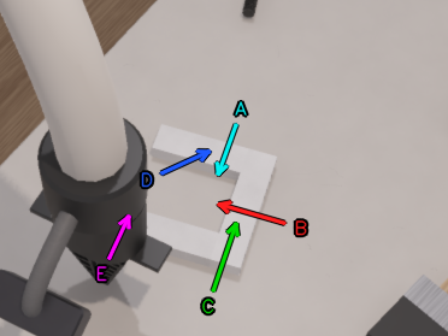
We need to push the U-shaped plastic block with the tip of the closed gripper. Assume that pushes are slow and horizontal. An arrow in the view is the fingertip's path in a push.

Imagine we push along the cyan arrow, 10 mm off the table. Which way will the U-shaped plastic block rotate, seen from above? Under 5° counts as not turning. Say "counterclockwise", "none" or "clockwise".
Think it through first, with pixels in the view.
The push goes from [235, 125] to [218, 173].
In the view, it goes mostly down.
The center of mass is at [209, 200].
The push's line passes through the center of mass.
Pushing down, through the center of mass, slides it with almost no turn.
Answer: none
